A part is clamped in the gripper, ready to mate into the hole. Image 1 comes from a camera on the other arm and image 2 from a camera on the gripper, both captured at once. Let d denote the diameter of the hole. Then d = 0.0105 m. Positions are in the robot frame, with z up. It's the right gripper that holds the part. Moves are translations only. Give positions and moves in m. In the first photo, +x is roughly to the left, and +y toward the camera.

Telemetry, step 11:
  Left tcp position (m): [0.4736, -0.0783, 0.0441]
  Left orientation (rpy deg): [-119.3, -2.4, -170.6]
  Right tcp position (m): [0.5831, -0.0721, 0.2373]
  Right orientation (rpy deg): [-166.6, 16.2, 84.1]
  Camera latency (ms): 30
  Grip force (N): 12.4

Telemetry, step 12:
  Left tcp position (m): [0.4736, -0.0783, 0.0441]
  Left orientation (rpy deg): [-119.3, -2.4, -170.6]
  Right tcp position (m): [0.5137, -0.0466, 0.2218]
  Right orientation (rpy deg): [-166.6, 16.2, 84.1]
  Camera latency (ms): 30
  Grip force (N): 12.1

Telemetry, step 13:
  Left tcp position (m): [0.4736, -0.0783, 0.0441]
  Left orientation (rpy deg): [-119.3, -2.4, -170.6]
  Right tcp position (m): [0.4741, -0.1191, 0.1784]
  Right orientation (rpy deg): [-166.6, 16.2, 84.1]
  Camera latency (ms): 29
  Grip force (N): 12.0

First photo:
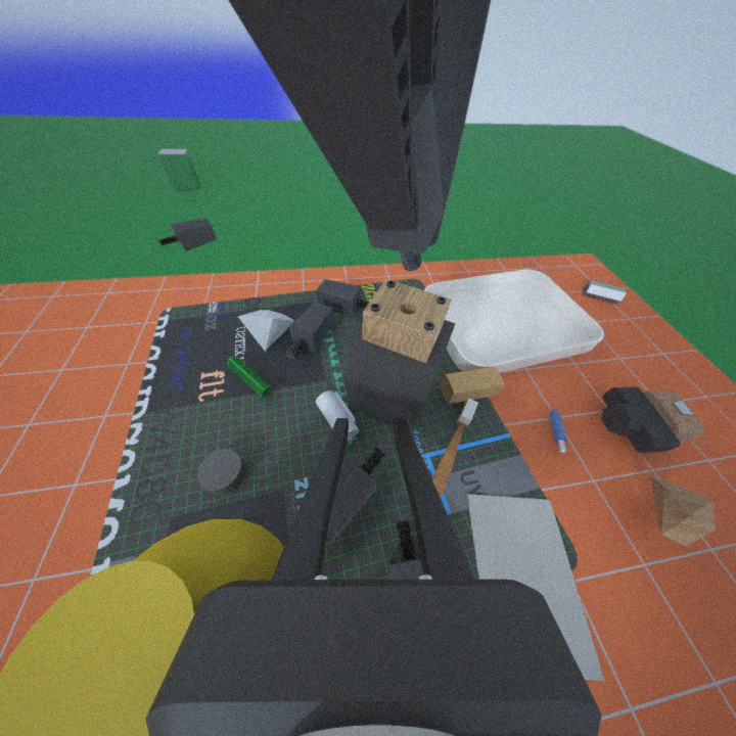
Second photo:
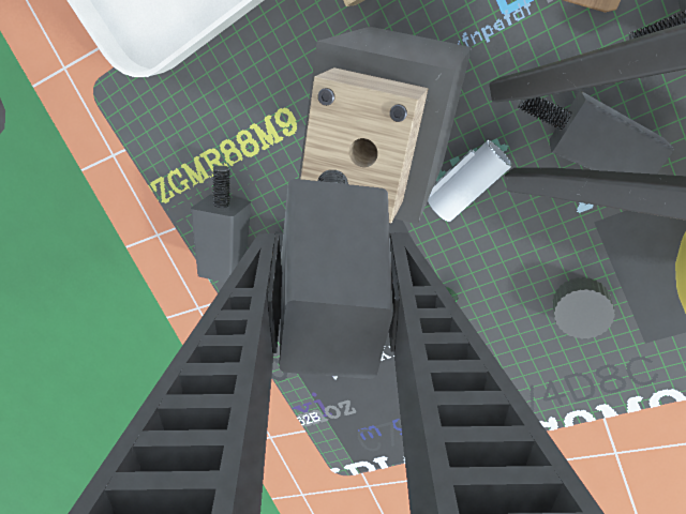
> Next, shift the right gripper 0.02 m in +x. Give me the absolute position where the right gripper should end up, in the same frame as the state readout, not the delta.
[0.4941, -0.1191, 0.1784]
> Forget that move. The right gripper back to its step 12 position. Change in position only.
[0.0396, 0.0725, 0.0434]
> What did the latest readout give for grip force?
12.0 N
